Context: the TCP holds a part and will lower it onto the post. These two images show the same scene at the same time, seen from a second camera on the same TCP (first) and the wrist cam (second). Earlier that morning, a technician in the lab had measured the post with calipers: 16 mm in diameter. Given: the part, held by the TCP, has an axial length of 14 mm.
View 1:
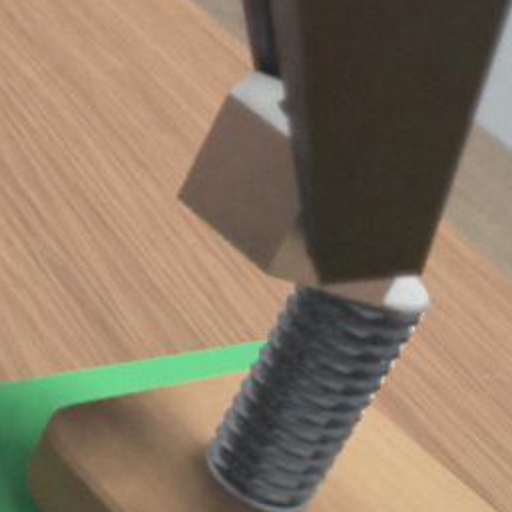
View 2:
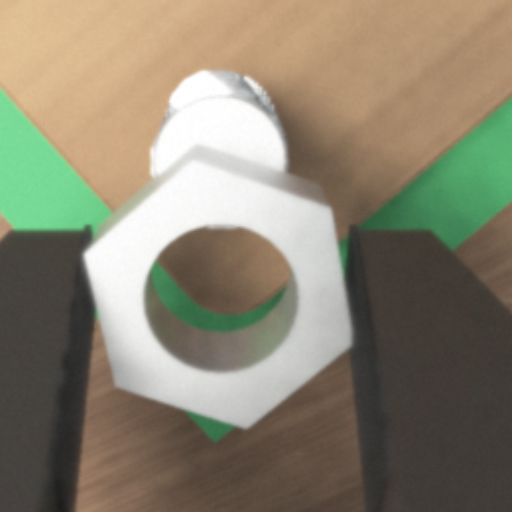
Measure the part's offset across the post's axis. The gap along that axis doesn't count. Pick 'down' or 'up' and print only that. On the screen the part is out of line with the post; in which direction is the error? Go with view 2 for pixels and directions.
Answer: down
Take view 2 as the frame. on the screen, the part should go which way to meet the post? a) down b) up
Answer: b
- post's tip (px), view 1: [375, 270]
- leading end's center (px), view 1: [287, 234]
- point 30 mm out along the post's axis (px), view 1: [501, 55]
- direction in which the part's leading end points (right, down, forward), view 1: [-0.48, 0.80, 0.36]
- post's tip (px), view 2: [220, 162]
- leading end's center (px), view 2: [220, 265]
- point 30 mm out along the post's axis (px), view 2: [220, 219]
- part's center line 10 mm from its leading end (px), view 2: [220, 290]
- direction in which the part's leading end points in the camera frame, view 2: [0.00, -0.23, 0.97]
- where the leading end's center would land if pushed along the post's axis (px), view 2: [220, 265]
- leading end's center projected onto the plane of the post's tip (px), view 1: [287, 235]
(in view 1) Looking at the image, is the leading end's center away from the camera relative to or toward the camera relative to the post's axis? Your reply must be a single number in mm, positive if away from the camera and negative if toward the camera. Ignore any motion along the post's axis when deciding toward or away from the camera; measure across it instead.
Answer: -4.5
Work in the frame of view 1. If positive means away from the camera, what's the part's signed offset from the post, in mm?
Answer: -4.5 mm
